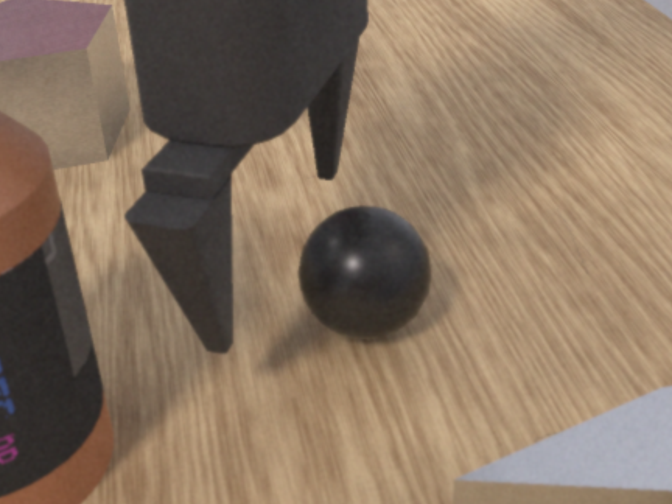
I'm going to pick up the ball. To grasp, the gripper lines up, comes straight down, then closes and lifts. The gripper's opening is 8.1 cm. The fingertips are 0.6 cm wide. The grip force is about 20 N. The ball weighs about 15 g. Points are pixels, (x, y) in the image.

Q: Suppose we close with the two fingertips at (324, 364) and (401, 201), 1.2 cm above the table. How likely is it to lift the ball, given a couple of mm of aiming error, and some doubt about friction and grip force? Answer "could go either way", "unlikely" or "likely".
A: likely
